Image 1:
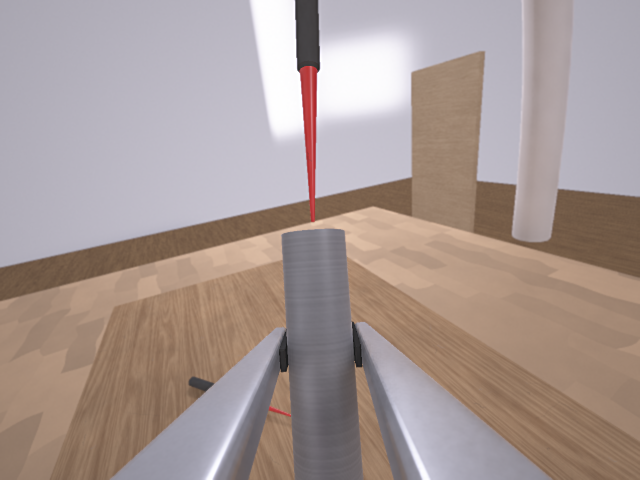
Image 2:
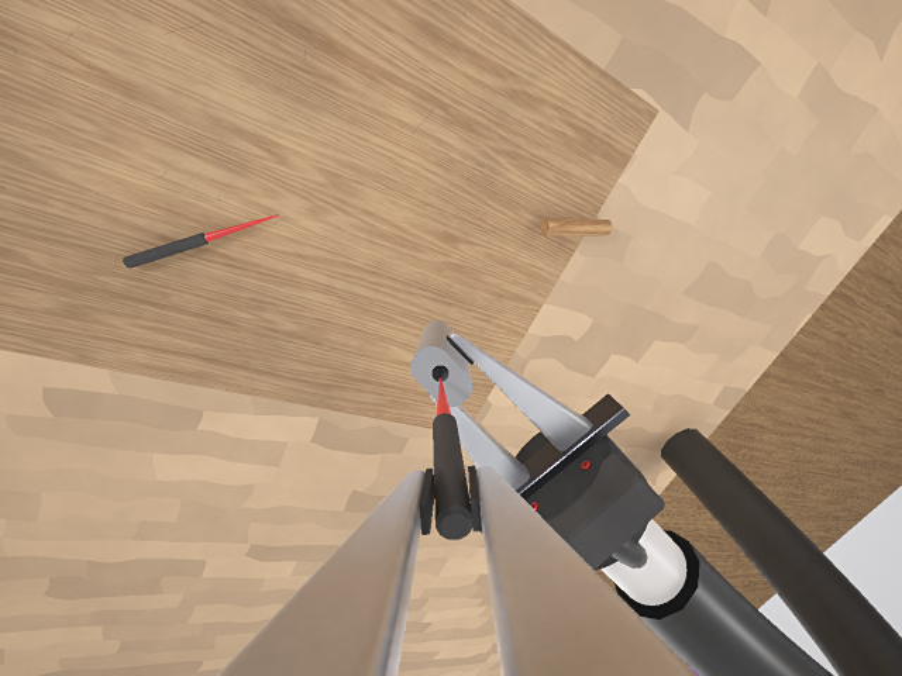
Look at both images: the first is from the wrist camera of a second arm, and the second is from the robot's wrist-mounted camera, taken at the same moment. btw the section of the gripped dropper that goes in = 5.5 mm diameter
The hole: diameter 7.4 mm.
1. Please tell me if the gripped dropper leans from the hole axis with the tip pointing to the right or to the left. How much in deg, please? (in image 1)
Left, 2.1°
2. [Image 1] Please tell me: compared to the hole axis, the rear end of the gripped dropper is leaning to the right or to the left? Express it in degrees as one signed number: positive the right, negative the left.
+2.1
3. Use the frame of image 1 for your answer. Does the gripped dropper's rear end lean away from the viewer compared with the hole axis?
No
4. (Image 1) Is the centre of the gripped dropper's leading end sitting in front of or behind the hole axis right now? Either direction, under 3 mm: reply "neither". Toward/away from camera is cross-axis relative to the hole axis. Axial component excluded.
neither
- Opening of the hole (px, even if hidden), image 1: (316, 236)
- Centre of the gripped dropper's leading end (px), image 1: (312, 222)
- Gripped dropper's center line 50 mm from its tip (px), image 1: (308, 59)
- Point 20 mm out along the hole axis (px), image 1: (312, 171)
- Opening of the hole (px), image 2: (440, 373)
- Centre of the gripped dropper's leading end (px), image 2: (440, 379)
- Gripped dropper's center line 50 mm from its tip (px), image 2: (445, 428)
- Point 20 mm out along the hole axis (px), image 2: (439, 388)
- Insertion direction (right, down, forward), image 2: [0.00, -0.19, 0.98]
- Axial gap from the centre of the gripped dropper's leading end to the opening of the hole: 4.1 mm
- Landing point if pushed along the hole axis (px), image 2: (440, 376)
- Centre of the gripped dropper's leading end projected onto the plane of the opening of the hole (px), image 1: (313, 235)
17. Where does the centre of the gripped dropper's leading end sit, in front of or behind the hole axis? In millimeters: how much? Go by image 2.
Behind, 1.3 mm
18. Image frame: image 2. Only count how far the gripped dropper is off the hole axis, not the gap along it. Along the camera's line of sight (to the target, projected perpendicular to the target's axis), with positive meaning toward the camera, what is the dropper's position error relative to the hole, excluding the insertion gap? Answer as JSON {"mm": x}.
{"mm": -1.3}
